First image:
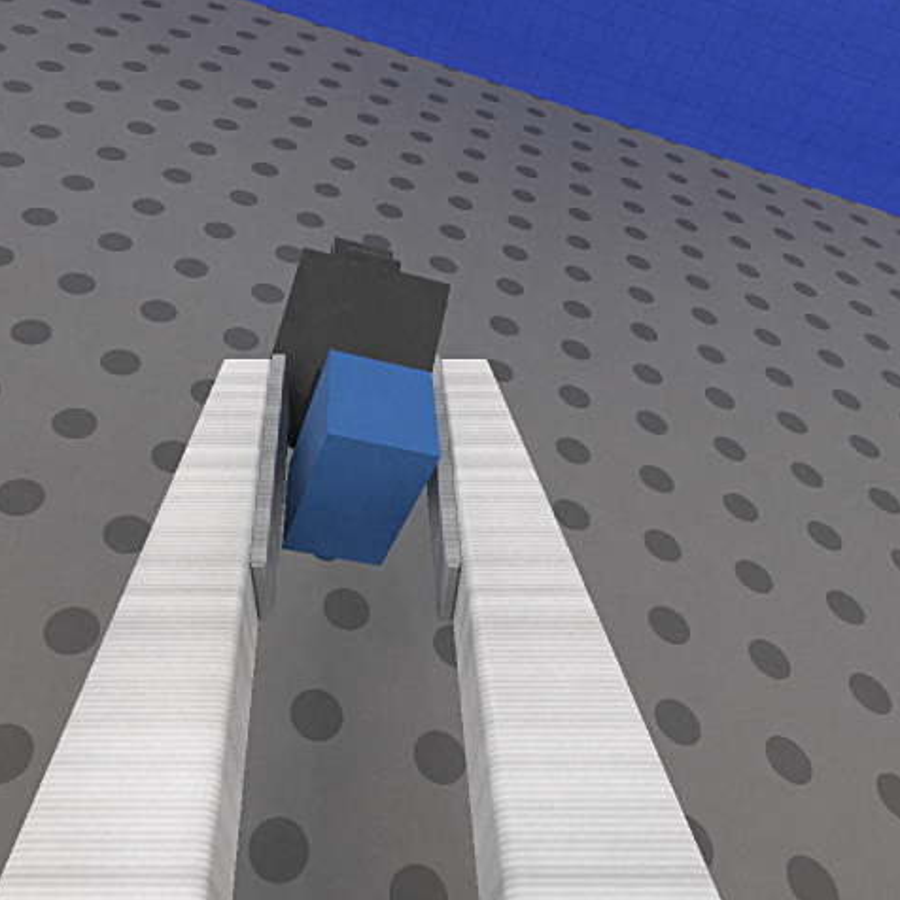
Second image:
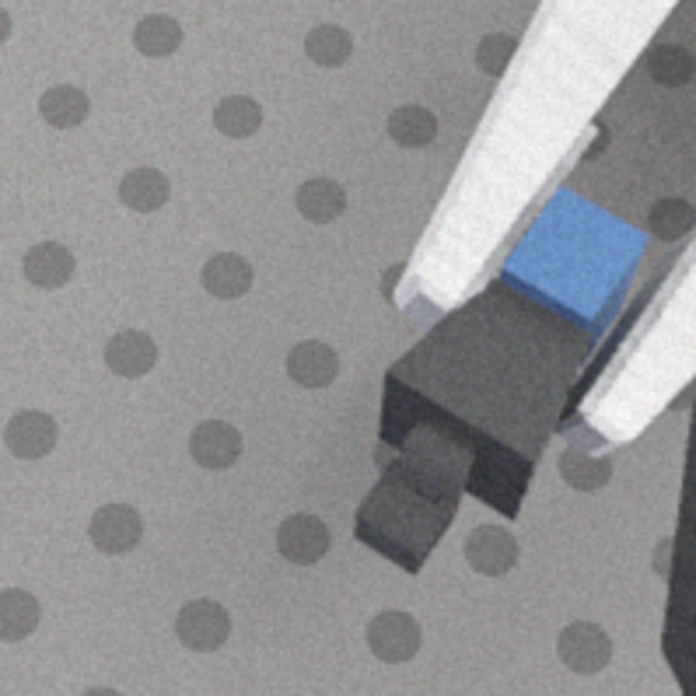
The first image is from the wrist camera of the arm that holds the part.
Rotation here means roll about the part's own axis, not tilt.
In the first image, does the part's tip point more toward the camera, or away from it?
Away
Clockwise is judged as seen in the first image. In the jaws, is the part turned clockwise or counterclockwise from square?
Clockwise
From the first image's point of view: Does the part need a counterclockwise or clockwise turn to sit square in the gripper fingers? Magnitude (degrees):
Counterclockwise, 16.7°
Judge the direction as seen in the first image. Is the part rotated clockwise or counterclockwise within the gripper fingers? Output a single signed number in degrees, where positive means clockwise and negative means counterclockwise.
+16.7
